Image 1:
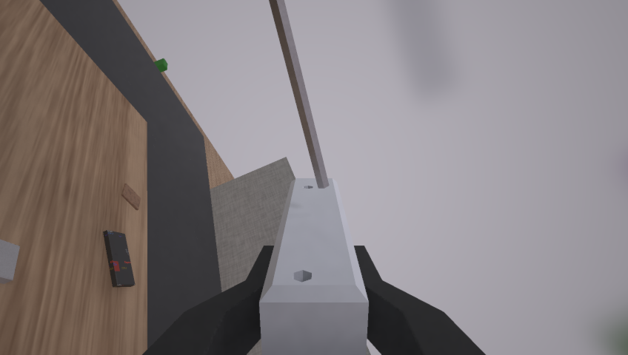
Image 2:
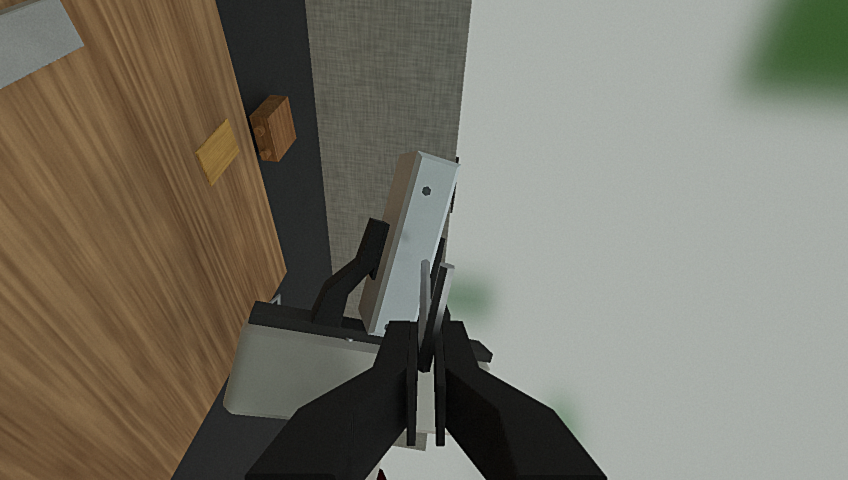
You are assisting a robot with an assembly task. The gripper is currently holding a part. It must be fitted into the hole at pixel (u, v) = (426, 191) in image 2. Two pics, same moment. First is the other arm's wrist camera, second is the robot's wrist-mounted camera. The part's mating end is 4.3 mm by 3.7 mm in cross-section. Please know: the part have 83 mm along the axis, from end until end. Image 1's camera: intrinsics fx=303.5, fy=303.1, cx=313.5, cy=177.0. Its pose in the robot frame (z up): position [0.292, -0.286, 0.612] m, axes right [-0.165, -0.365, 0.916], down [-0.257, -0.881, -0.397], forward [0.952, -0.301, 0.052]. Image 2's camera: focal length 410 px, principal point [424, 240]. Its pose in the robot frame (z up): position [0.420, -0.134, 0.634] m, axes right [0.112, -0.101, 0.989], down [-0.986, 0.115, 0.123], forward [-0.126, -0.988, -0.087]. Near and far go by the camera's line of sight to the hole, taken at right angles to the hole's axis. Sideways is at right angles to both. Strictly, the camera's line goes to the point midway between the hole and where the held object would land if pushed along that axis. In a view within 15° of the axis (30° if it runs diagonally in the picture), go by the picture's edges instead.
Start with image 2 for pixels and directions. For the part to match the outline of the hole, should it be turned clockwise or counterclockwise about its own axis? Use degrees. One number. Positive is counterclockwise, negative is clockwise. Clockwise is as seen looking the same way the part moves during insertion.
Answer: -5

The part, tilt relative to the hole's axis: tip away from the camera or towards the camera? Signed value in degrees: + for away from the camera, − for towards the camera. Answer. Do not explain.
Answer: 12

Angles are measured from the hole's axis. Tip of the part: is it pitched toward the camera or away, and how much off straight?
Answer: Away, 12°

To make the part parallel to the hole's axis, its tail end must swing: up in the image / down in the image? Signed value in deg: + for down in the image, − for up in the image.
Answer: -13

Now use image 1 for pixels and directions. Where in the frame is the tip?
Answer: [323, 186]

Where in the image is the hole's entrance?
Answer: [308, 187]

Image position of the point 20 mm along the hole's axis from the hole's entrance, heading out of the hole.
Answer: [307, 142]

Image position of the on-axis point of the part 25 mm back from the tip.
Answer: [305, 113]

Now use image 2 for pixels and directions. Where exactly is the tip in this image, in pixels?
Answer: [425, 263]

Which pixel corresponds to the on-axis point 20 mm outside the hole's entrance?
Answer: [439, 193]

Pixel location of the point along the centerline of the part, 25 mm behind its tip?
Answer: [425, 283]

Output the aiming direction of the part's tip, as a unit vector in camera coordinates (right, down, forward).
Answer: [0.01, -0.28, 0.96]

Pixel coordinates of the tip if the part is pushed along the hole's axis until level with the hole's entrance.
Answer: [419, 258]

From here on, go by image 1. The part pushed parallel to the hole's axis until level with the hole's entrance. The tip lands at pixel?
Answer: [323, 214]

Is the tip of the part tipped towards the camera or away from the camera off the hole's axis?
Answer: away

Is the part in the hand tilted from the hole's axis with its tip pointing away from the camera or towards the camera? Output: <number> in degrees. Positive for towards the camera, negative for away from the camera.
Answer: -11
